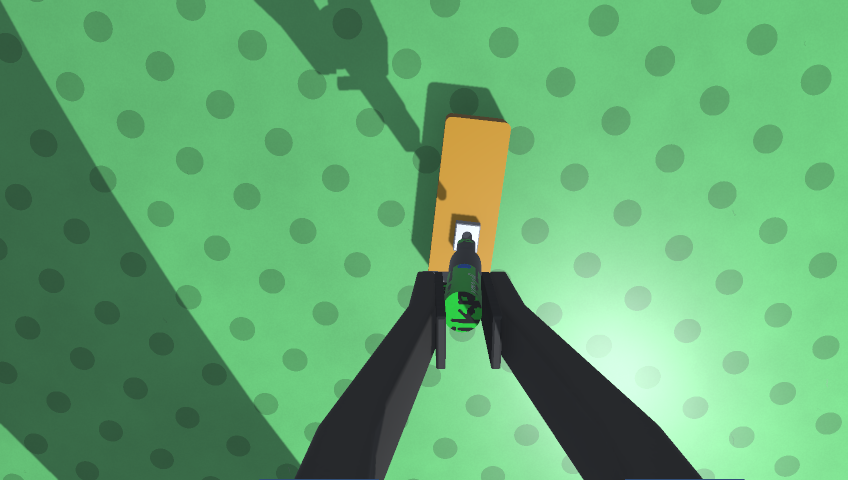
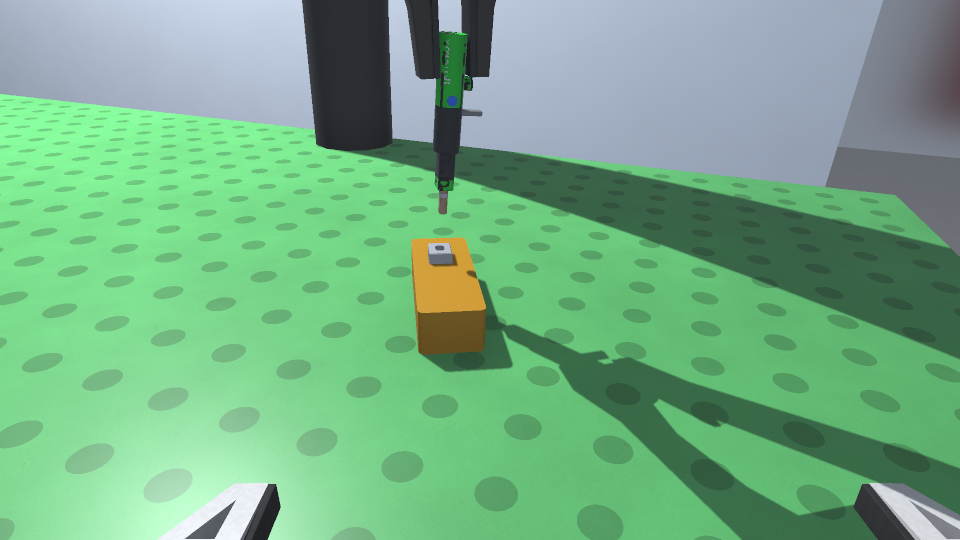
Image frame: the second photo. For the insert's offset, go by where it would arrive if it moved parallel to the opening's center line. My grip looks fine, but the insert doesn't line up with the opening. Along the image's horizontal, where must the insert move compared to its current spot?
To the left of it.
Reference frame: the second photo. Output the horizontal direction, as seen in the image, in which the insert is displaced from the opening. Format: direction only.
right
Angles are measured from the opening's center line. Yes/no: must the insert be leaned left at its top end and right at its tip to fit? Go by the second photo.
yes
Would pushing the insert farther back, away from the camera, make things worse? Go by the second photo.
No
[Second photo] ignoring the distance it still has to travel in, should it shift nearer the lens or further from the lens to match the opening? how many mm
further from the lens, 2.3 mm
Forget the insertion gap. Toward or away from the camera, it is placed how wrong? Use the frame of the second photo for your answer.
Too much toward the camera
